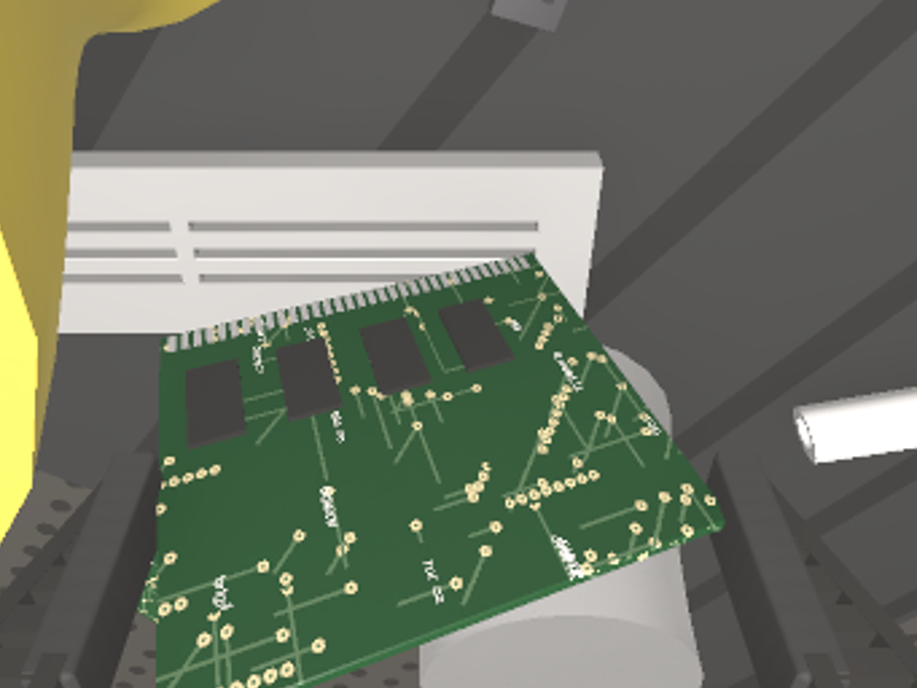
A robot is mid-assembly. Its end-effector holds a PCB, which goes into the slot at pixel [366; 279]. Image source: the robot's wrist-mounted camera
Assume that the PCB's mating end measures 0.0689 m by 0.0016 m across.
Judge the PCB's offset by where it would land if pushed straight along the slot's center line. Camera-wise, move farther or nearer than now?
Farther

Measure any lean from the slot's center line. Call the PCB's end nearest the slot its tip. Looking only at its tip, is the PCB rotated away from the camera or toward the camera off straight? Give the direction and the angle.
Away from the camera, 6°

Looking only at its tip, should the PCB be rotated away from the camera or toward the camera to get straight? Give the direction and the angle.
Toward the camera, 6°

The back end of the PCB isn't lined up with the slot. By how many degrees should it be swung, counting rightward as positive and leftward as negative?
-18°

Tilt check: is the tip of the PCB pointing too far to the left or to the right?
left
